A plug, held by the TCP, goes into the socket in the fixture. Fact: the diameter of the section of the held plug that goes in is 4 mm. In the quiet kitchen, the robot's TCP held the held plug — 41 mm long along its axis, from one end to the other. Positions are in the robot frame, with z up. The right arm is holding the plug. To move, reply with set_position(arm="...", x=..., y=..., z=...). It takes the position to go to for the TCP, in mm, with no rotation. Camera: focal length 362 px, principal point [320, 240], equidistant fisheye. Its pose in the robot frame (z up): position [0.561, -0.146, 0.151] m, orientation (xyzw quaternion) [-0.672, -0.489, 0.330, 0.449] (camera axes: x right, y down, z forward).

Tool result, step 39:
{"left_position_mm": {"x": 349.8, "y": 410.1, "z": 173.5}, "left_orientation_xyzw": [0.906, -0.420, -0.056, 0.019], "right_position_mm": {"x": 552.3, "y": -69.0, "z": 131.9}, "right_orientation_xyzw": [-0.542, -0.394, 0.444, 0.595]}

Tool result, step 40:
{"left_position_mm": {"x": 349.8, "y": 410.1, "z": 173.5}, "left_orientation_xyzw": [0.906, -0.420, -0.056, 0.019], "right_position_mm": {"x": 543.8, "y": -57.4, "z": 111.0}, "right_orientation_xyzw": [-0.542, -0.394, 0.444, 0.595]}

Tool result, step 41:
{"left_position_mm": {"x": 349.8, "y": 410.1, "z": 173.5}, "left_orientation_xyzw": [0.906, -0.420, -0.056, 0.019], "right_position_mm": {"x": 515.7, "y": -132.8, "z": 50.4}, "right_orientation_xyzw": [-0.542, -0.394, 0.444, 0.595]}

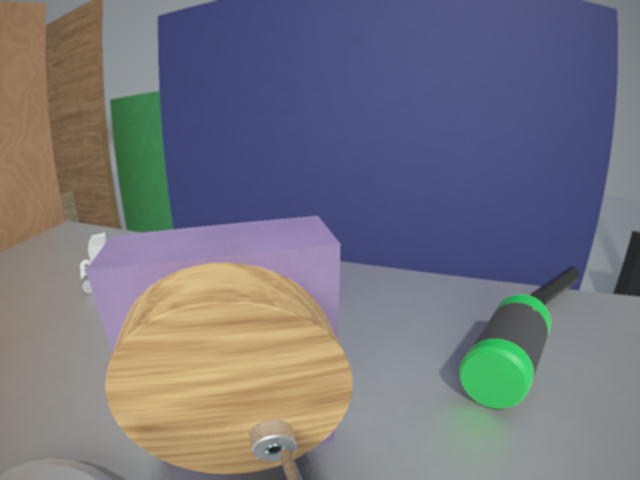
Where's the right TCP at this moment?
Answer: {"x": 515.7, "y": -132.8, "z": 50.4}
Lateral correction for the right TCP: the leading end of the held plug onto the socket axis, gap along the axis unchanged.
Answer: set_position(arm="right", x=515.5, y=-135.5, z=48.8)
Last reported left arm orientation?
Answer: [0.906, -0.420, -0.056, 0.019]
